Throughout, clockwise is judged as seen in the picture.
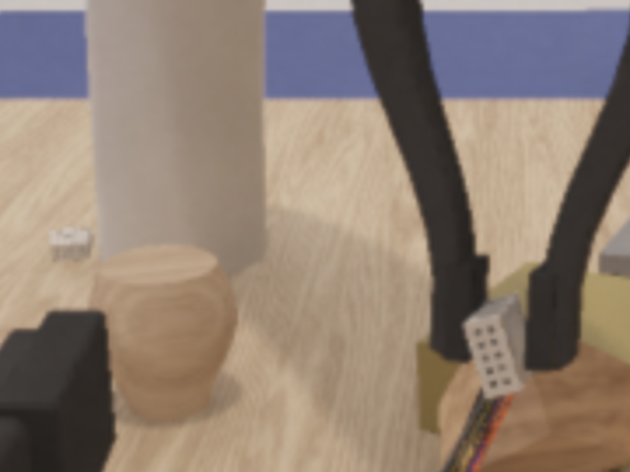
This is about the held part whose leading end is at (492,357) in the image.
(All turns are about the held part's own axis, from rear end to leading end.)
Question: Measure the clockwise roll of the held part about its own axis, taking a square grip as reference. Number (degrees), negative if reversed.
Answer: -20

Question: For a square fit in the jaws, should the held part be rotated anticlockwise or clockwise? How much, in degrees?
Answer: clockwise, 20 degrees
